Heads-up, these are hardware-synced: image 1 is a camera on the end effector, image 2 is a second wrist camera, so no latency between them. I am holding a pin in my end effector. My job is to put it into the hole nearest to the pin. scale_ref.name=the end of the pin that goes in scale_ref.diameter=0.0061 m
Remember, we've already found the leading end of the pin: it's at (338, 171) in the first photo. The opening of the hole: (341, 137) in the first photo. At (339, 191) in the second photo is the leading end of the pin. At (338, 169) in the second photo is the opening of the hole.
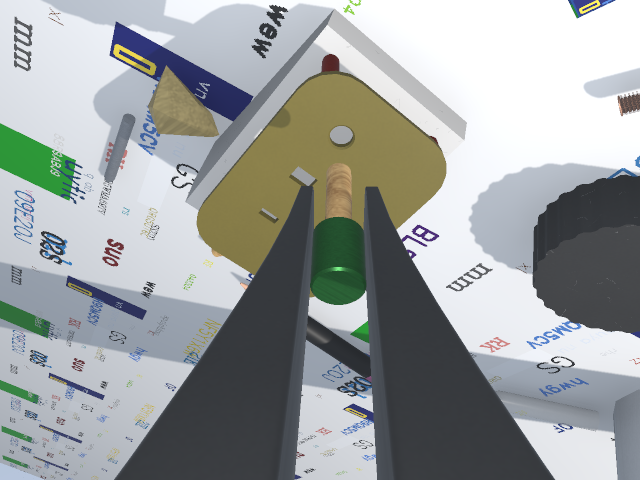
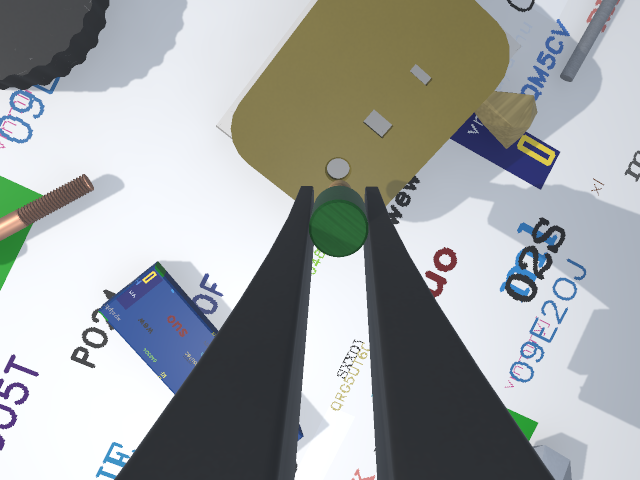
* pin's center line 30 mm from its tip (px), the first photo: (338, 257)
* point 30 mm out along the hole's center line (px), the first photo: (341, 194)
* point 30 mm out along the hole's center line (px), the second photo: (337, 206)
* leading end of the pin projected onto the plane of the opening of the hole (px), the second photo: (340, 170)
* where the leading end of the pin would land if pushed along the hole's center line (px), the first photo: (339, 137)

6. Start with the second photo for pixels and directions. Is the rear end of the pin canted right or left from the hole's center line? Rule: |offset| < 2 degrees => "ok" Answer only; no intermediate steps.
ok

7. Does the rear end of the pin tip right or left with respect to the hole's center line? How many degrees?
0 degrees

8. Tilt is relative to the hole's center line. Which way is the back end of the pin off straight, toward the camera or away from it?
Toward the camera, by 8°.

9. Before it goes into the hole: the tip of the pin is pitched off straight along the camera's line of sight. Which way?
Away from the lens

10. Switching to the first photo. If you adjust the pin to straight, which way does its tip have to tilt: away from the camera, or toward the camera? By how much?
Away from the camera, 8 degrees
